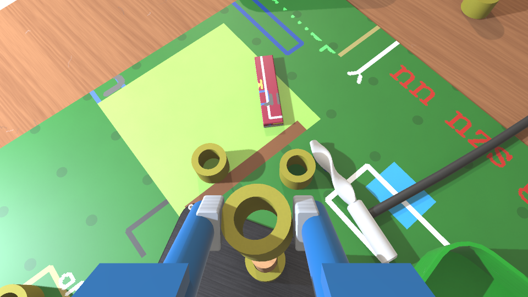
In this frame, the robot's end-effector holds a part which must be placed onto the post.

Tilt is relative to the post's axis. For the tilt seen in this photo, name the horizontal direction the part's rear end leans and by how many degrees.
Left, 5.3°

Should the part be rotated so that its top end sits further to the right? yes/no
yes

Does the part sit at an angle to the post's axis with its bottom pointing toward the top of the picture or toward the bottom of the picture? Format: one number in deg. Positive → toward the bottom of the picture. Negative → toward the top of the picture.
2.2

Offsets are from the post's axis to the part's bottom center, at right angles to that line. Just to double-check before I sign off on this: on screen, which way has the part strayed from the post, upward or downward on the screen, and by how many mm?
Upward, 3.7 mm

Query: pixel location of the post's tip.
[263, 254]

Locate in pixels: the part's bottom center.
[261, 228]

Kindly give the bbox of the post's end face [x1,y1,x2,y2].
[250, 240, 277, 268]

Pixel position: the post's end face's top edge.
[263, 240]

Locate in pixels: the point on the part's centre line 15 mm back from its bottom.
[256, 219]

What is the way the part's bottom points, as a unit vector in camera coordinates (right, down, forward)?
[0.12, 0.42, 0.90]

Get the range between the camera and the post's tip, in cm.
18.7 cm

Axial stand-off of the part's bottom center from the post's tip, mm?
Can't tell exactly from nearly end-on: about 39 to 59 mm. A look from the side would help.

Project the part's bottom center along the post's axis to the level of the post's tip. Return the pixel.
[265, 247]

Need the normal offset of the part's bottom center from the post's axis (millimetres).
3.8 mm
